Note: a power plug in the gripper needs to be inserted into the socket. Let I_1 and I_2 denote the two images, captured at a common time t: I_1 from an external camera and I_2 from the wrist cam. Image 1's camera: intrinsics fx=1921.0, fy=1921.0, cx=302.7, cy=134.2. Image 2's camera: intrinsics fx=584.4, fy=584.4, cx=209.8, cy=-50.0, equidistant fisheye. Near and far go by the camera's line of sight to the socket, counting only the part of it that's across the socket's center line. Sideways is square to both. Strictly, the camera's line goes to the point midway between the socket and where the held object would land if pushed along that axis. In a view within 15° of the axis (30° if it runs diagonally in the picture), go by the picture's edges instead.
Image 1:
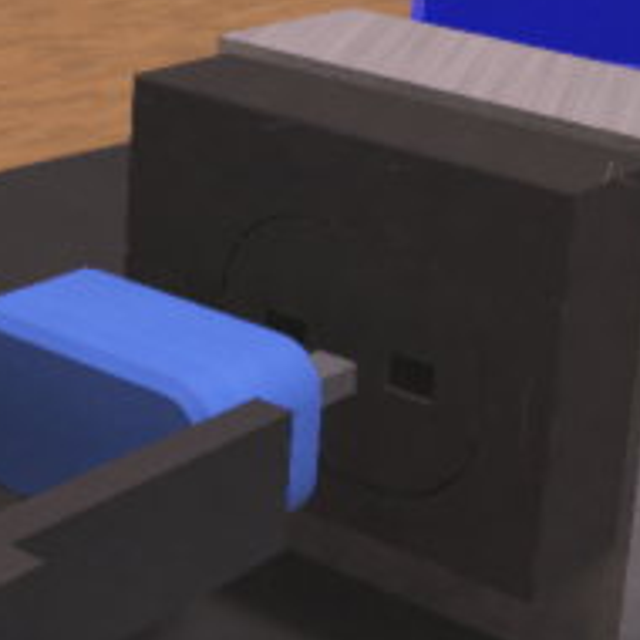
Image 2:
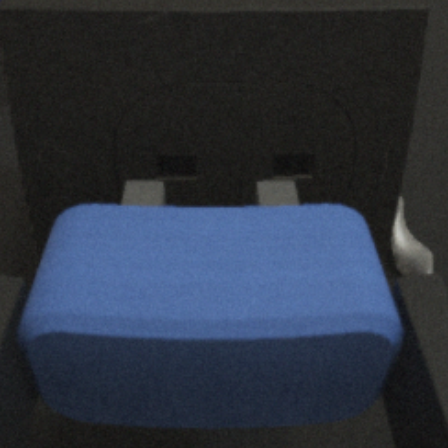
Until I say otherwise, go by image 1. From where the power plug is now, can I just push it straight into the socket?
No. Move the power plug 4.8 mm down in the image and 2.4 mm toward the camera. Then push it straight in.
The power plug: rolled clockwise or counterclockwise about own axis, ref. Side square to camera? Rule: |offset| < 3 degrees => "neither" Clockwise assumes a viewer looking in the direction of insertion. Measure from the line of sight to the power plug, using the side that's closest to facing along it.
clockwise
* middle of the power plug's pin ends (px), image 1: (274, 347)
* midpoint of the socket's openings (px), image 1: (344, 354)
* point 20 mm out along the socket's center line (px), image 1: (255, 394)
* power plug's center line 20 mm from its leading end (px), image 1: (178, 387)
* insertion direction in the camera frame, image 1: [0.61, -0.17, 0.78]
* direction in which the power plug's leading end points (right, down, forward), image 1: [0.61, -0.17, 0.78]
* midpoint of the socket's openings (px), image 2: (235, 167)
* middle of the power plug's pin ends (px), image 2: (210, 189)
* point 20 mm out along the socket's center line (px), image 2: (239, 237)
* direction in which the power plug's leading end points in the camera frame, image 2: [0.00, -0.24, 0.97]
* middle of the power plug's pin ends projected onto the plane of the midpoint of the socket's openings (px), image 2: (210, 156)
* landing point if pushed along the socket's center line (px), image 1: (319, 328)
